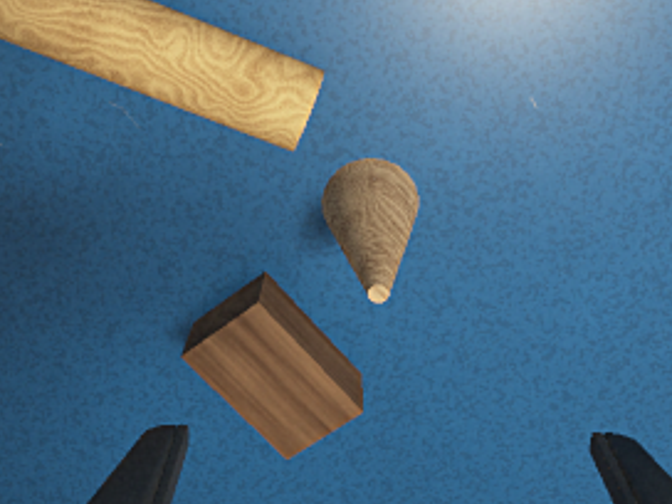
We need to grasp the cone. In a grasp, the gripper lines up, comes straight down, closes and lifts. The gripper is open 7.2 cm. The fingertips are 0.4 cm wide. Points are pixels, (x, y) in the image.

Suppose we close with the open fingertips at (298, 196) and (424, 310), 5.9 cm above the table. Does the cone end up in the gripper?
Yes.
